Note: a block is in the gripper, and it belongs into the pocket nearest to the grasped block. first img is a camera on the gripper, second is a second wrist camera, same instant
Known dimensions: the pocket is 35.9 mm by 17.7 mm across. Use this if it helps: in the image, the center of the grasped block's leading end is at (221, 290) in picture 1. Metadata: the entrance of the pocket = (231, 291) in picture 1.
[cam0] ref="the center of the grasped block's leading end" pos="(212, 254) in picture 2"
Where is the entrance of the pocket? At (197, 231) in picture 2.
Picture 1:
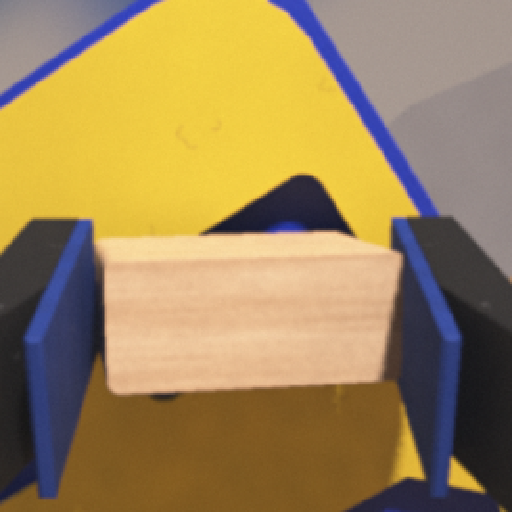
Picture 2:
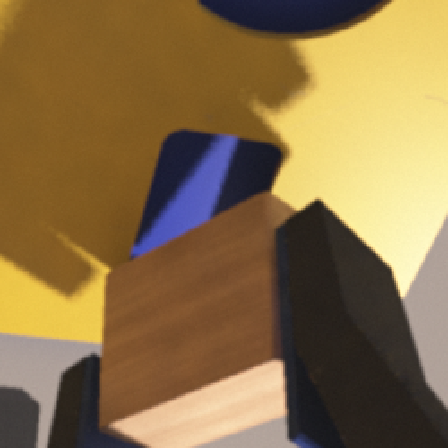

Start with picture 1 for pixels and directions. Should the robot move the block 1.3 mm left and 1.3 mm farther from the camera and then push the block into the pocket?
No. That move goes the wrong way. Tilt the block's rear end 11° left and 11° farther from the camera, pivoting on its leading end. Roll it 33° counterclockwise, as seen from its rear end. Move the block 1.3 mm right and 1.3 mm farther from the camera. Then slide it straight in.
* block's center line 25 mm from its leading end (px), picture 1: (258, 322)
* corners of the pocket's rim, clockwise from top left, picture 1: (84, 306), (310, 164), (381, 276), (157, 409)
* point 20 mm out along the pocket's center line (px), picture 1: (220, 340)
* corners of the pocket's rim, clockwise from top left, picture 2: (166, 126), (289, 145), (222, 320), (116, 308)
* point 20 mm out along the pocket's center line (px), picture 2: (209, 328)
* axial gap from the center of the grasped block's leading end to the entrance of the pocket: 4.7 mm
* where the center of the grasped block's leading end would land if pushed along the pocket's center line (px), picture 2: (209, 233)
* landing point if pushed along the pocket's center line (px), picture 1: (223, 280)
